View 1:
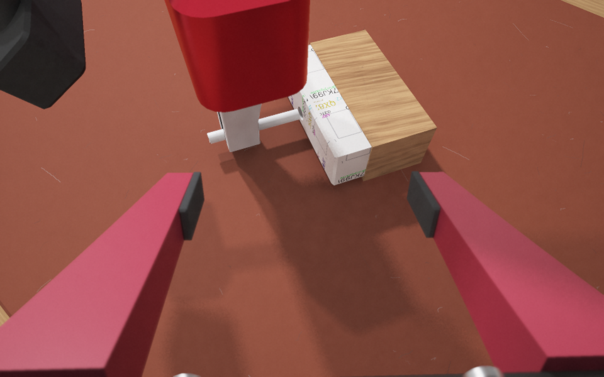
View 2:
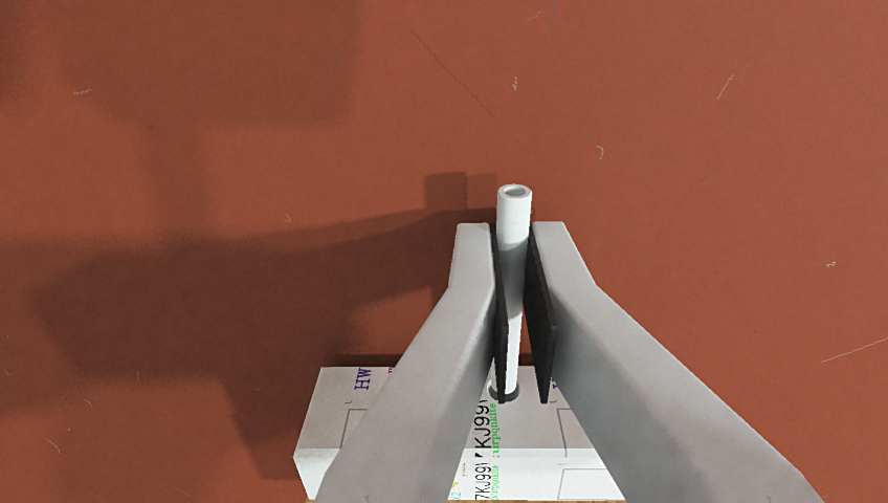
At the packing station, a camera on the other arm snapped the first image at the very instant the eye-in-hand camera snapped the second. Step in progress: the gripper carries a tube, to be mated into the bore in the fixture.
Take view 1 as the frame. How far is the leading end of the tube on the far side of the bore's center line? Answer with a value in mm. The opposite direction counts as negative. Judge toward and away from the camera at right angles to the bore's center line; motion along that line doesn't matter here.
0.1
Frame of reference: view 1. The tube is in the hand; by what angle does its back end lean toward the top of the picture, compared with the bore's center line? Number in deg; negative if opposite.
0
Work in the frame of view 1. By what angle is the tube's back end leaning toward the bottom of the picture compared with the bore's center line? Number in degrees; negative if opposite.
0
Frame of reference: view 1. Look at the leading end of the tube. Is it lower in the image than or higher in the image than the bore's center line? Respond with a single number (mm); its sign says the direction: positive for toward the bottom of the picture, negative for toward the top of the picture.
0.1
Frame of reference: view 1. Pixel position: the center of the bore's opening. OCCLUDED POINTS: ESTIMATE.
(300, 113)
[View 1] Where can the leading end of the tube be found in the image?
(297, 114)
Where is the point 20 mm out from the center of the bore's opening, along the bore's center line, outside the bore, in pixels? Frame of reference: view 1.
(273, 120)
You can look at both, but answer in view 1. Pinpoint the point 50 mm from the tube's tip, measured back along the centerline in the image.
(229, 132)
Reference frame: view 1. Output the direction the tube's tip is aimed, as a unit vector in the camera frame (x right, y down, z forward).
[0.93, -0.29, 0.20]
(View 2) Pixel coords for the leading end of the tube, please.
(503, 383)
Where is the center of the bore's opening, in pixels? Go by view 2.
(503, 388)
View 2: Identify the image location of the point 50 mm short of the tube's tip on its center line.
(511, 246)
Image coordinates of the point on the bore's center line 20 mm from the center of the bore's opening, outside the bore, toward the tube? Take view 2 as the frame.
(505, 341)
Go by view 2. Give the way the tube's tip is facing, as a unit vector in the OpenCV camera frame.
[0.03, 0.83, 0.56]
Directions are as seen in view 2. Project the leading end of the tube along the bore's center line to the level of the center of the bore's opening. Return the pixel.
(503, 388)
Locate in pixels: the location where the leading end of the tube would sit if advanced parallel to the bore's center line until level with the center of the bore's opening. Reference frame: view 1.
(300, 113)
